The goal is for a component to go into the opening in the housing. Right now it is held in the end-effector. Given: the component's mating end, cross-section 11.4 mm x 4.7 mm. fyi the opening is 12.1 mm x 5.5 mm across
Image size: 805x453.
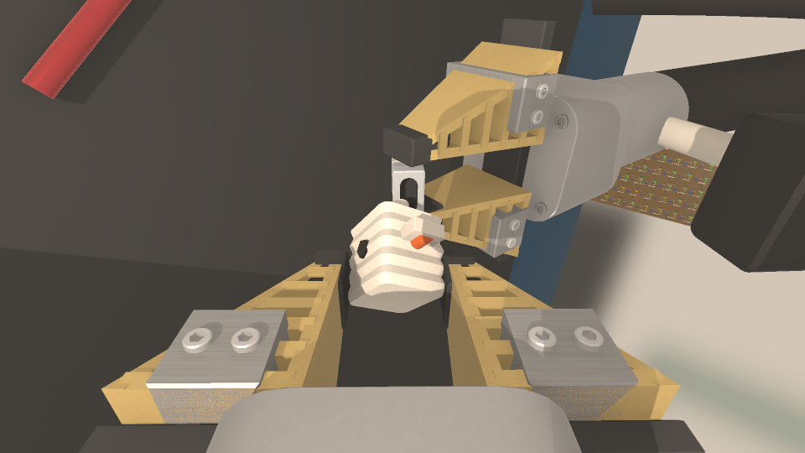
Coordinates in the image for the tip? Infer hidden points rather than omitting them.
[395, 207]
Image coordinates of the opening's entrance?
[408, 195]
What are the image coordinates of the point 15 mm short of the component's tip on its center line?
[395, 252]
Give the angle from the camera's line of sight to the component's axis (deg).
59°
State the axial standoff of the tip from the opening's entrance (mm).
2.7 mm
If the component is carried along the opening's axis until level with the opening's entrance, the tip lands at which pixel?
[394, 203]
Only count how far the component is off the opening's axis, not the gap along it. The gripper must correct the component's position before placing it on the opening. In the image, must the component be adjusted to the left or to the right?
To the right
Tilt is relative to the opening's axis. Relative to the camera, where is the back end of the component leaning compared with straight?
Away from the camera
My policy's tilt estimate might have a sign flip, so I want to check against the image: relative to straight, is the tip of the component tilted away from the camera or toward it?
The tip is tilted toward the camera.
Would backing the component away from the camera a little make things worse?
Yes
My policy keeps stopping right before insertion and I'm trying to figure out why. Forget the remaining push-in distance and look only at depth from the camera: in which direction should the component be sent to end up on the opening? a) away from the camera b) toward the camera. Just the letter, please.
b
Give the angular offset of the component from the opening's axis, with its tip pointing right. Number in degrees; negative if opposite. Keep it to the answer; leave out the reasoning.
4
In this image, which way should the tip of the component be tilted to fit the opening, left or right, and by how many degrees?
Left, 4 degrees
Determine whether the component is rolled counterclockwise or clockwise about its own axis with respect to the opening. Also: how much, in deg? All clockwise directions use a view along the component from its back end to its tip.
Clockwise, 31°
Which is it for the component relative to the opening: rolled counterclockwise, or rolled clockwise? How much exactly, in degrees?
Clockwise, 31°
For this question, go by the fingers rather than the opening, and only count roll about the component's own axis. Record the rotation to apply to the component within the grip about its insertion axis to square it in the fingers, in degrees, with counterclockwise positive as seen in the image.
+31°
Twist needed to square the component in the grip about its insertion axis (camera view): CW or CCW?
CCW
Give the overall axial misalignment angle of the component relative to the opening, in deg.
30°
